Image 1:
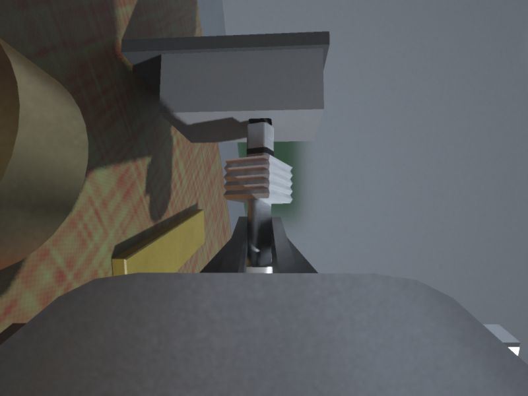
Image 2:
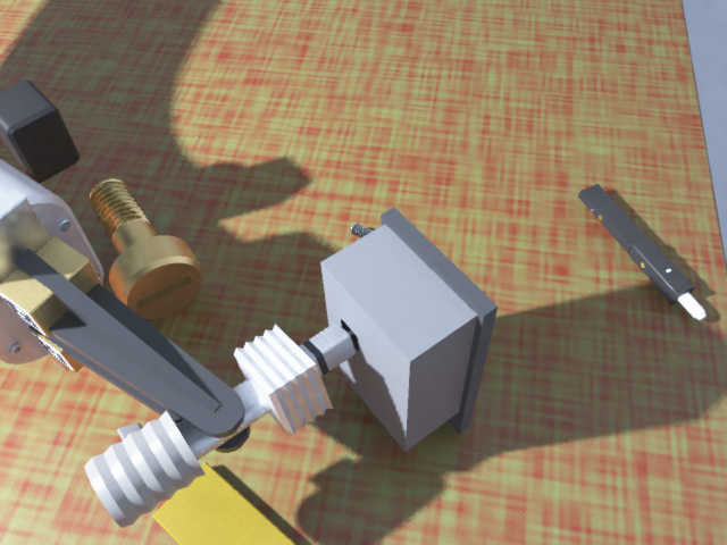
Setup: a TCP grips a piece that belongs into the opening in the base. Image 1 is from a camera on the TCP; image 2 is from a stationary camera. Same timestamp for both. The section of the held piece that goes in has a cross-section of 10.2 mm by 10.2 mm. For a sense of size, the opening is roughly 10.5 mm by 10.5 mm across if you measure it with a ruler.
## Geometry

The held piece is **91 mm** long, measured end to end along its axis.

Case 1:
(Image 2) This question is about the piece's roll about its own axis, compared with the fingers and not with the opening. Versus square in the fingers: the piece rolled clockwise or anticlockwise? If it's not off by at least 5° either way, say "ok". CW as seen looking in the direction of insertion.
Anticlockwise
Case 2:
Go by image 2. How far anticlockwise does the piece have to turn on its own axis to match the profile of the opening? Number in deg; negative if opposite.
-20
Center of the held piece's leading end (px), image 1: [260, 126]
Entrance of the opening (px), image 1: [260, 122]
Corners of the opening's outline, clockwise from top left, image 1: [247, 118], [271, 118], [272, 125], [250, 126]
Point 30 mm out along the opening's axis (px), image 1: [260, 186]
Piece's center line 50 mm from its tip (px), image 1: [259, 234]
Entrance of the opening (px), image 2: [349, 335]
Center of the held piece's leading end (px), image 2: [345, 338]
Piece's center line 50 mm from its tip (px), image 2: [221, 419]
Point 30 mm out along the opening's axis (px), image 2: [277, 382]
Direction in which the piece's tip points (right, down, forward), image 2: [0.80, -0.50, 0.34]
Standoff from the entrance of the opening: 1.9 mm
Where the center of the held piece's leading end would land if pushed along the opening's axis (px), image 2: [350, 335]
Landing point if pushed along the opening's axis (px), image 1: [260, 122]
